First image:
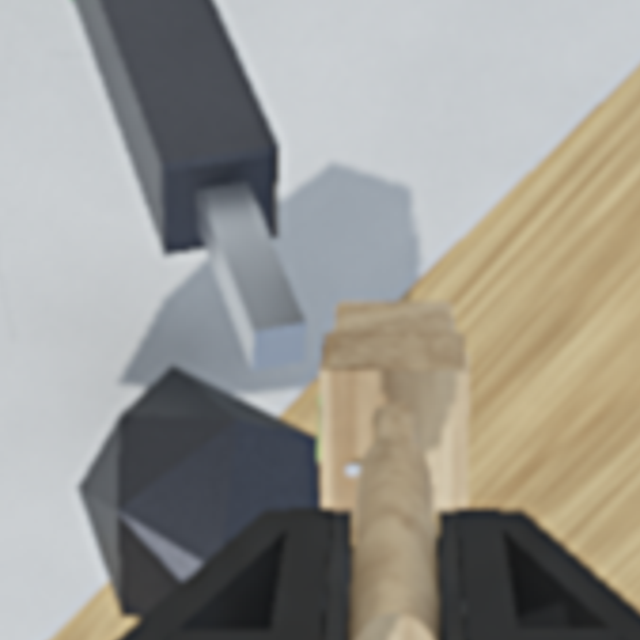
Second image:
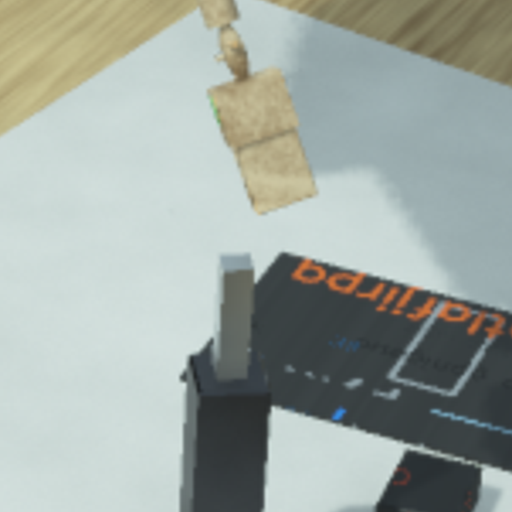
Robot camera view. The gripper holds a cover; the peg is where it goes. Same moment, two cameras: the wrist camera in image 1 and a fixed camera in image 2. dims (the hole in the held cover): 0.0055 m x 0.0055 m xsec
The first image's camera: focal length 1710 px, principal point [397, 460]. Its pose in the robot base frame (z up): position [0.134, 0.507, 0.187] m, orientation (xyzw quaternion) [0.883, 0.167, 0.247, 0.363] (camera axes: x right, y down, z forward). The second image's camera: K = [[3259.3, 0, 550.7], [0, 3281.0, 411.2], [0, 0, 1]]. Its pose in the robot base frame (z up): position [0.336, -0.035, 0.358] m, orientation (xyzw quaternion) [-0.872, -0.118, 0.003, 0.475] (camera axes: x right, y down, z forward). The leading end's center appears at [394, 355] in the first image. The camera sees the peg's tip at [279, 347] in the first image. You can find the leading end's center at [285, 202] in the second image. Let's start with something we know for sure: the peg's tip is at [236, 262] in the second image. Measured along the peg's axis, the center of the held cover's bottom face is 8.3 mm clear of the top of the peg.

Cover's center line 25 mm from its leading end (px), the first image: [394, 459]
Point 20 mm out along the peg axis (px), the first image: [340, 499]
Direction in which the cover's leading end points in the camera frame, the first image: [0.00, -0.39, 0.92]
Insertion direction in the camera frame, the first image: [-0.32, -0.72, 0.61]
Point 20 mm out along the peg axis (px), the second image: [243, 156]
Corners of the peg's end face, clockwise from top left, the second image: [218, 254], [249, 253], [254, 269], [223, 270]
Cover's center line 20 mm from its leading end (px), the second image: [246, 88]
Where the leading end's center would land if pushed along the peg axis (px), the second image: [282, 245]
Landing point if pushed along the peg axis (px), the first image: [366, 295]
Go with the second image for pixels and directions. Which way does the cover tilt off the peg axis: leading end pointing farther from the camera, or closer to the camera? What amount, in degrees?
23° closer
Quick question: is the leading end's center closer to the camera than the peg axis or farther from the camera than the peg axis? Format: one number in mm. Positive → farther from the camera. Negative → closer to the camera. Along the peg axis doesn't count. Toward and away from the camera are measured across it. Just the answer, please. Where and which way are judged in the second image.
6.4
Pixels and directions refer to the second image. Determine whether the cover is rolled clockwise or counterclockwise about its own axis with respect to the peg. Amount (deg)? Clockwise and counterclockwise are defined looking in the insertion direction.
0°
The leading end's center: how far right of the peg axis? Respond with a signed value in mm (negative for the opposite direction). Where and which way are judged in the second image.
7.5
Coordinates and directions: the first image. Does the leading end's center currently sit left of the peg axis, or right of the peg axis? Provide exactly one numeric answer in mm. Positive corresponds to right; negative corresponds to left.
9.7
